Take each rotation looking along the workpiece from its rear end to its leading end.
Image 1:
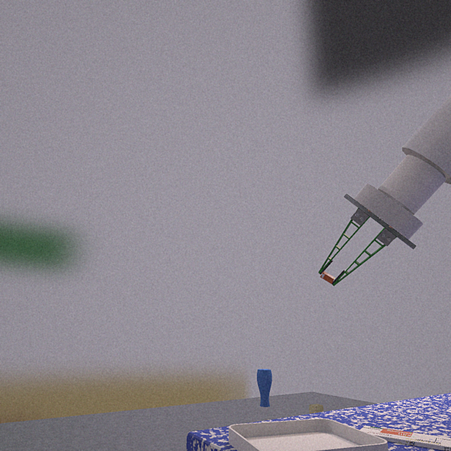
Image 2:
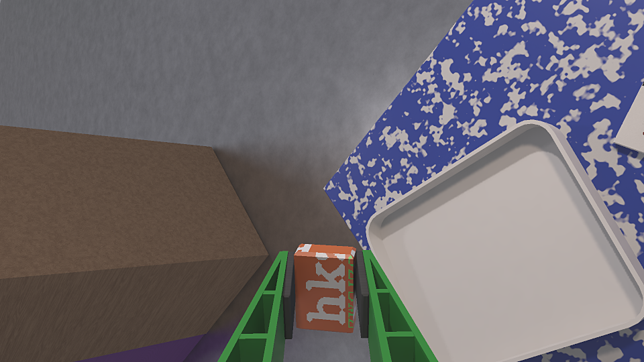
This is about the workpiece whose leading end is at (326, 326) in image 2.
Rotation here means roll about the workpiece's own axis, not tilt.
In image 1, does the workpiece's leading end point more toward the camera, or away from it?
Toward
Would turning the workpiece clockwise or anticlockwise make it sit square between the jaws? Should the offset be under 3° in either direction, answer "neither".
Anticlockwise
